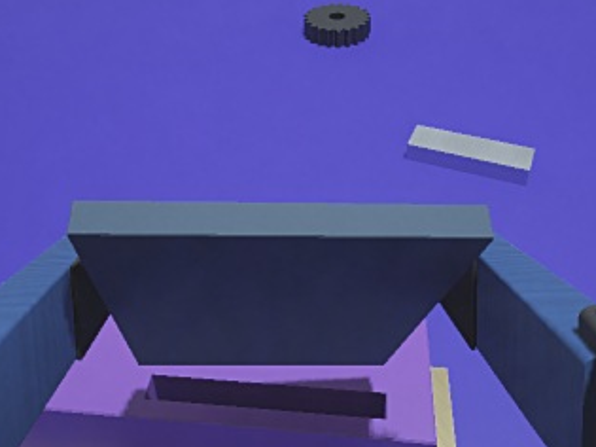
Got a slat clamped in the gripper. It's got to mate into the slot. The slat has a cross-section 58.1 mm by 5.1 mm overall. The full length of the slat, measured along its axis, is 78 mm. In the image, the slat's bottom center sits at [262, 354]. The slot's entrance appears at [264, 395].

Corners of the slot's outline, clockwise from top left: [151, 374], [386, 392], [387, 419], [143, 398]
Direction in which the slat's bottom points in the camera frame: [-0.04, 0.51, 0.86]
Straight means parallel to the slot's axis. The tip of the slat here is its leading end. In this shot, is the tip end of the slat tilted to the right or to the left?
It's tilted to the left.
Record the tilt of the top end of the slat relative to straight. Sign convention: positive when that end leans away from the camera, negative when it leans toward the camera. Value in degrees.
-24°
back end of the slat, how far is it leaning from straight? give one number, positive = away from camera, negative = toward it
-24°
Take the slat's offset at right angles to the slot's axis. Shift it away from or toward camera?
Toward
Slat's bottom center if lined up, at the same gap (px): [261, 360]
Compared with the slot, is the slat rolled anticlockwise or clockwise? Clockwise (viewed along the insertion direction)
Anticlockwise
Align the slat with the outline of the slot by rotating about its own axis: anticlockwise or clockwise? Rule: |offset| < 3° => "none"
Clockwise
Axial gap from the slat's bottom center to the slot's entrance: 1.40 cm
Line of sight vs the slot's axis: 34°
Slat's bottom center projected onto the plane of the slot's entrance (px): [265, 389]
